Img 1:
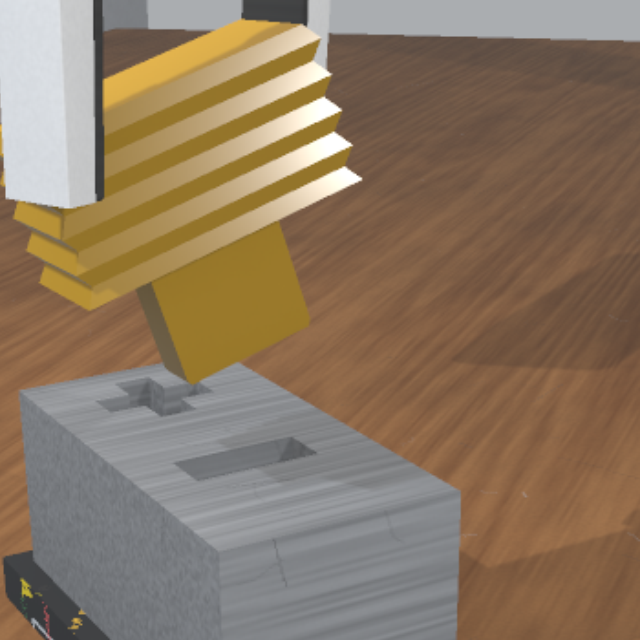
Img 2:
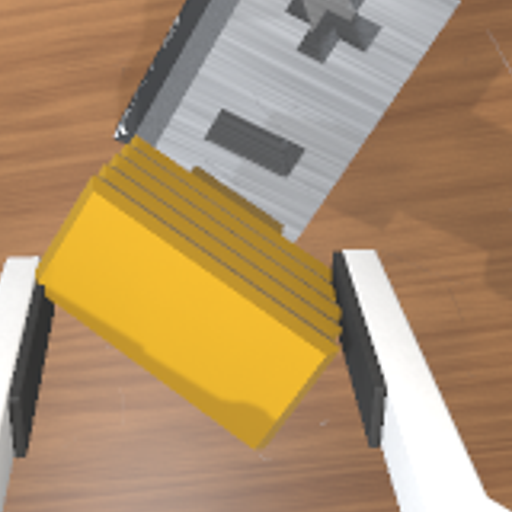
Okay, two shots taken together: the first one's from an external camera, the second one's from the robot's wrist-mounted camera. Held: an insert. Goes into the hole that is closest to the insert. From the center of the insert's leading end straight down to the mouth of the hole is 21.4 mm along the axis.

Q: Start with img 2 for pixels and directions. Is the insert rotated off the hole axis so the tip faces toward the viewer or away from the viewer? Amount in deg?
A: Away, 12°
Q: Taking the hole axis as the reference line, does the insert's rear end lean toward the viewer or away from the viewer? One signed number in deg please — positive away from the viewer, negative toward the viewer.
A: -12
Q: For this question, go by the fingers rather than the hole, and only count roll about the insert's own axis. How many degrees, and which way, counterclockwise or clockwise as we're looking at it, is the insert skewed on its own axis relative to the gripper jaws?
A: 32 degrees clockwise
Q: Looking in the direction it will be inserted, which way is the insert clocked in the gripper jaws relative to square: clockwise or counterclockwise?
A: Clockwise
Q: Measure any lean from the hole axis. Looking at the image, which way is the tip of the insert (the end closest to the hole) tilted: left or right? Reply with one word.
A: right
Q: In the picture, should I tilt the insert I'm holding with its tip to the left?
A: Yes
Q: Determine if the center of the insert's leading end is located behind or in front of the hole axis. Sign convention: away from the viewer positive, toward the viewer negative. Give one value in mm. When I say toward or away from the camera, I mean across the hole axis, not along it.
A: 3.3
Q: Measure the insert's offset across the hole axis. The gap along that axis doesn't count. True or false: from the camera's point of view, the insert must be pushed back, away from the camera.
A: False
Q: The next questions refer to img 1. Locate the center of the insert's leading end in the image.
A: (239, 349)
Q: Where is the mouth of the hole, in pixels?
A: (245, 458)
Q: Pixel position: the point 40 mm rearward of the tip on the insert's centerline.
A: (154, 106)
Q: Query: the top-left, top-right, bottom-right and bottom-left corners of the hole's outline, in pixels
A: (172, 462), (291, 436), (318, 453), (197, 481)
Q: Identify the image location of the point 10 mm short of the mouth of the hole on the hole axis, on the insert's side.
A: (244, 401)
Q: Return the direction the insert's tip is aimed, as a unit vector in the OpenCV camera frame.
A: [0.31, 0.84, 0.45]
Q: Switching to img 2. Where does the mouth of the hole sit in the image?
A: (254, 144)
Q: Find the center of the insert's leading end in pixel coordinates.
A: (229, 209)
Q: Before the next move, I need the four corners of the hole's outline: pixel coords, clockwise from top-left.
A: (222, 108), (306, 149), (286, 178), (203, 139)
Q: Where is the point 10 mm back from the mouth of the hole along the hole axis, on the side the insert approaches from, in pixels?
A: (257, 166)
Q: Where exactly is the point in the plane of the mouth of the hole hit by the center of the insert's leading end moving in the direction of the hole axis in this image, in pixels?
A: (227, 157)
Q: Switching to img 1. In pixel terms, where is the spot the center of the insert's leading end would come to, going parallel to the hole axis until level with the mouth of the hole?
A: (242, 475)
